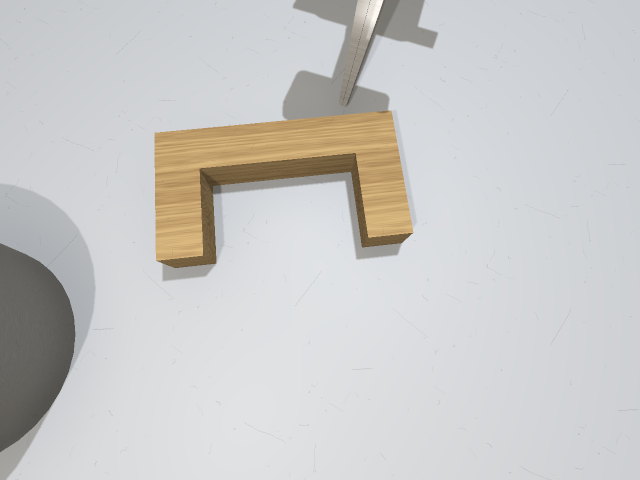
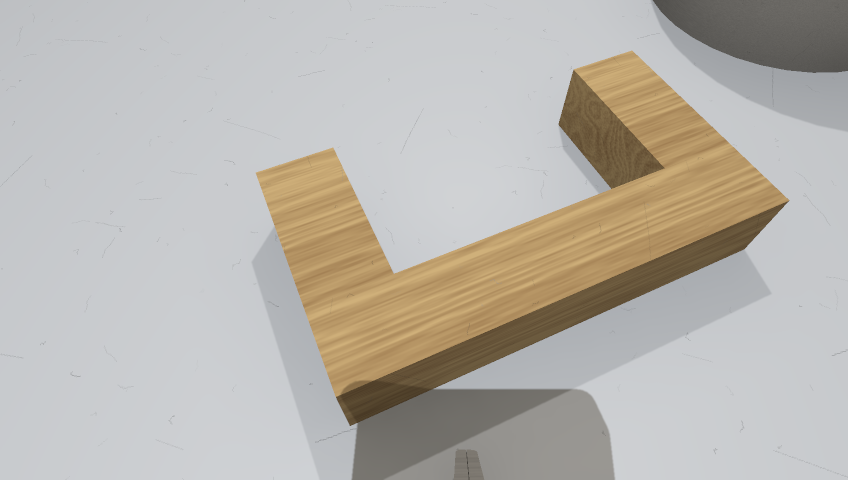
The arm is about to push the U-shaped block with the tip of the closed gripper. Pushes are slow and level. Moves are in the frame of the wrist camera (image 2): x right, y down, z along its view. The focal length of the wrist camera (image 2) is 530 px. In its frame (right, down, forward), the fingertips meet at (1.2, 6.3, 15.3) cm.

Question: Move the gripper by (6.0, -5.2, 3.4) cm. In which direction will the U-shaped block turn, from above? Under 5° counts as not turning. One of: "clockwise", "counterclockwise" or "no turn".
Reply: counterclockwise
